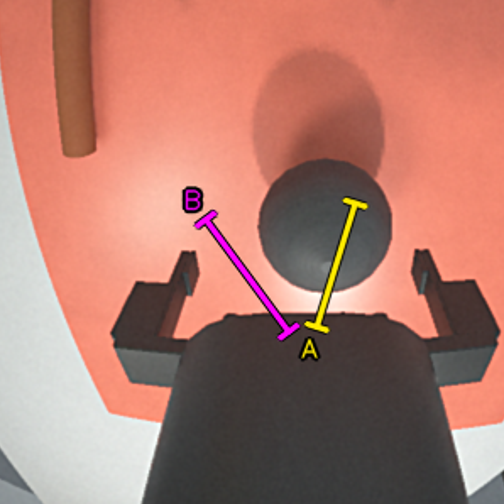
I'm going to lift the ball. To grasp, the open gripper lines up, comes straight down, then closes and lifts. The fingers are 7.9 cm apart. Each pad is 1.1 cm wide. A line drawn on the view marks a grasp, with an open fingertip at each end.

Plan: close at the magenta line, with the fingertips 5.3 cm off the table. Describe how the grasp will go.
The fingers miss it, and close on air.
